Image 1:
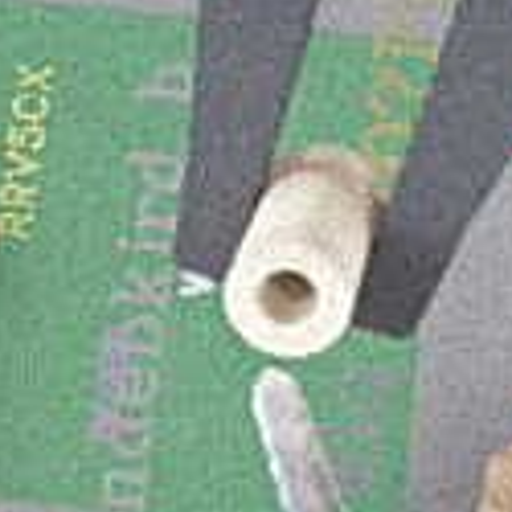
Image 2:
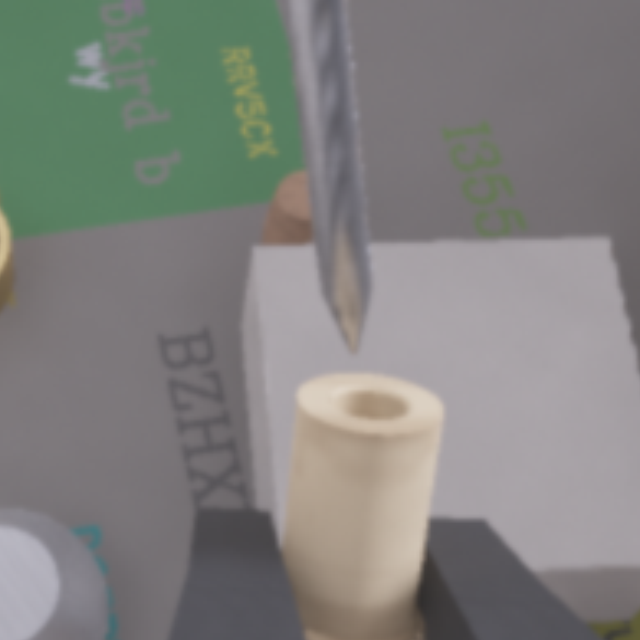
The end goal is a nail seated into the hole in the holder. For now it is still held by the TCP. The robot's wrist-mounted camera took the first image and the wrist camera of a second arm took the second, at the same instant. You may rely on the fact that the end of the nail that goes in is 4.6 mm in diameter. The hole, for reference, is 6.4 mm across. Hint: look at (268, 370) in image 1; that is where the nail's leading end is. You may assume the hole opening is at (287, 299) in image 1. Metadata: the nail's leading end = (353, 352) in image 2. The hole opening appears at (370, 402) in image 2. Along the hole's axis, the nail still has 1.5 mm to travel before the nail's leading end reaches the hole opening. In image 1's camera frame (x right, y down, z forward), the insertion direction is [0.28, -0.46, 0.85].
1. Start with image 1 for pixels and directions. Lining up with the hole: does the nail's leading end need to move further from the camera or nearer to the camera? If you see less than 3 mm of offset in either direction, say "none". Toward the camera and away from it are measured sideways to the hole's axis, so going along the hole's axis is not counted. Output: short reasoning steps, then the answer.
Image 1: leading end at (268, 370), hole at (287, 299)
Image 2: leading end at (353, 352), hole at (370, 402)
Let g be the gap along the axis, d the offset away from image 1's camera, and s the offset to the right in image 1
s ≈ 0.7 mm
In image 1 it looks 7.3 mm out along the axis: 0.45 g + 0.89 d = 7.3
In image 2 it looks 4.3 mm out along the axis: 0.92 g + 0.39 d - 0.07 s = 4.3
Solving: g = 1.6 mm, d = 7.4 mm
So: nearer
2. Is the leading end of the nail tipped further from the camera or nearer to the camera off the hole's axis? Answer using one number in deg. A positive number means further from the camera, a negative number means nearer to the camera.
+12
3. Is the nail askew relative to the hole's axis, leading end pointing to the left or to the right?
left
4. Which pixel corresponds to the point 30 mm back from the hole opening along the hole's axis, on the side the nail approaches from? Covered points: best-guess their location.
(230, 451)
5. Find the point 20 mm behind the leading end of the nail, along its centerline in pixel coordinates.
(294, 447)
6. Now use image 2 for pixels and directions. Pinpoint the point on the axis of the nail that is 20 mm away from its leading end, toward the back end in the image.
(331, 150)
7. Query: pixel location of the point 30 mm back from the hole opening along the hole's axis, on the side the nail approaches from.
(416, 43)
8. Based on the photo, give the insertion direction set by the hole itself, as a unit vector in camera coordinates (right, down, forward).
[-0.05, 0.92, 0.40]
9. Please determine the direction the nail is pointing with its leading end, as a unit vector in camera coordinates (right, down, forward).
[0.18, 0.80, 0.57]
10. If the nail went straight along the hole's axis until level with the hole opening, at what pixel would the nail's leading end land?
(352, 368)
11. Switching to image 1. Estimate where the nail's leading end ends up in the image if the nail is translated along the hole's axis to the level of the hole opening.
(271, 363)
